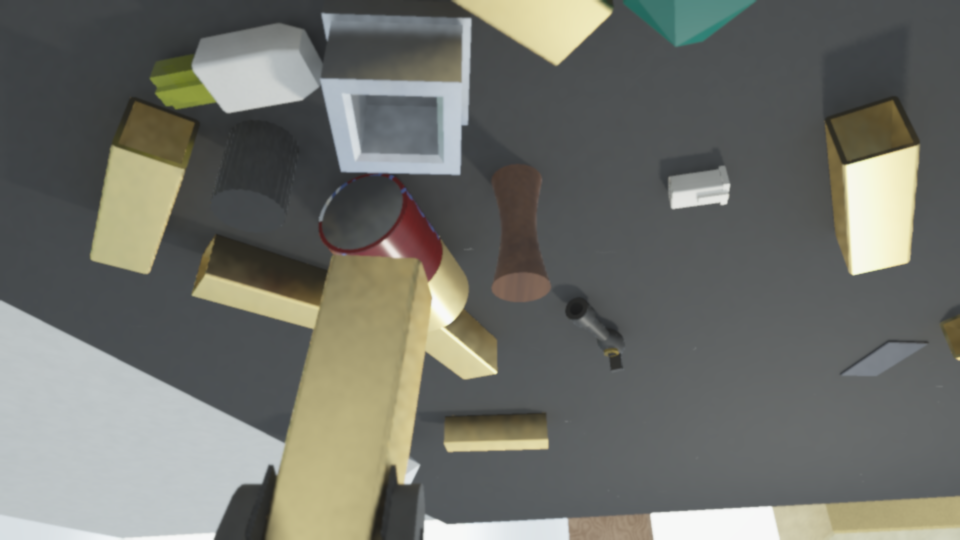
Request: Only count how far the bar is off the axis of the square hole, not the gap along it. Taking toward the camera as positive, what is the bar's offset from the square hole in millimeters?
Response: -4.8 mm

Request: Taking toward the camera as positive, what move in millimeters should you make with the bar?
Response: 4.8 mm

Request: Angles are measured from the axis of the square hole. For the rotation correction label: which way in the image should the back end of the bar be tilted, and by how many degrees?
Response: Right, 5°

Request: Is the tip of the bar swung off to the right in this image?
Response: Yes.

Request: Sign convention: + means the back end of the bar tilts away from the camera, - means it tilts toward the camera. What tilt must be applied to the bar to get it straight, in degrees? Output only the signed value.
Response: -4

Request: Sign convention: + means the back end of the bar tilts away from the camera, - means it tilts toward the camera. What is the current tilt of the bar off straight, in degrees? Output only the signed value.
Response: +4

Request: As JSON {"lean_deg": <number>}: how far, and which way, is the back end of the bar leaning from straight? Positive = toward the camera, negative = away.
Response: {"lean_deg": -4}

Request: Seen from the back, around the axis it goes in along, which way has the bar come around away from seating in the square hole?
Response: Counterclockwise

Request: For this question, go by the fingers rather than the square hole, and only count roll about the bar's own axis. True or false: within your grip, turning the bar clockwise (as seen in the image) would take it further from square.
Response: False
